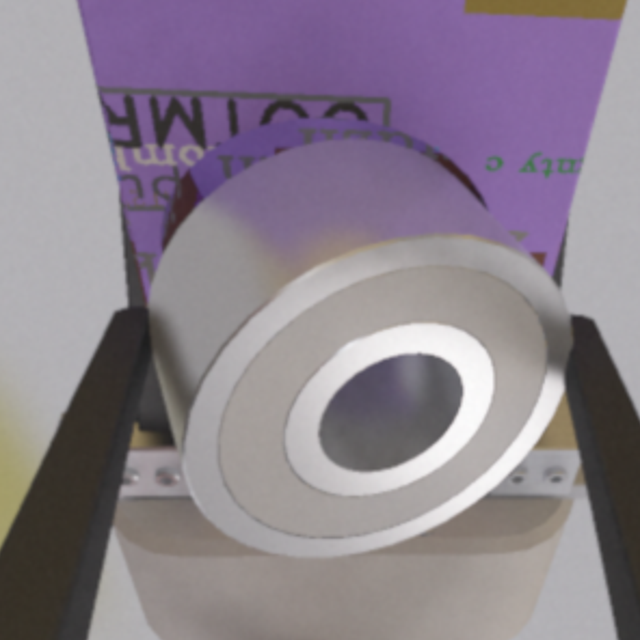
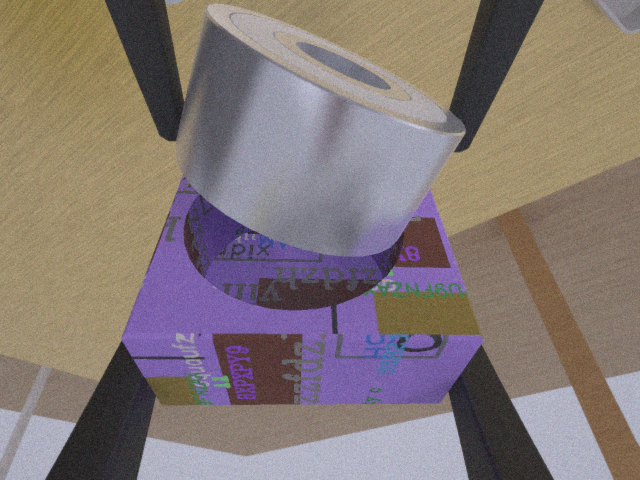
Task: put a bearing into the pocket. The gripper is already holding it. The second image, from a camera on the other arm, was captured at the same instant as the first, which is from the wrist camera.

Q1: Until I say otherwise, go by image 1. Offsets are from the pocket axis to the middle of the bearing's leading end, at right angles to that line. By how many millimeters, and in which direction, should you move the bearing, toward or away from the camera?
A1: 1.2 mm away from the camera

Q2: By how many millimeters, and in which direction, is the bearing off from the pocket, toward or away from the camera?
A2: 1.2 mm toward the camera

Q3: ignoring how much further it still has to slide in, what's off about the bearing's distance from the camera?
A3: it's too close

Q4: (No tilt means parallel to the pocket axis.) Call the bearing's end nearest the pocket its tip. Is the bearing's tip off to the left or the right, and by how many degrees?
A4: The left, 19°

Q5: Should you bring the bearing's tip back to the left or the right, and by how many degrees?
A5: The right, 19°

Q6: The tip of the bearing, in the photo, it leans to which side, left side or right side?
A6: left

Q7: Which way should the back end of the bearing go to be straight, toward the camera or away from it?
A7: Away from the camera, by 11°.

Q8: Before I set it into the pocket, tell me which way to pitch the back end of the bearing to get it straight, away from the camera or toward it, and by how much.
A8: Away from the camera by 11°

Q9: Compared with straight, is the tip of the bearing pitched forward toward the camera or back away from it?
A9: The tip is pitched back away from the camera.
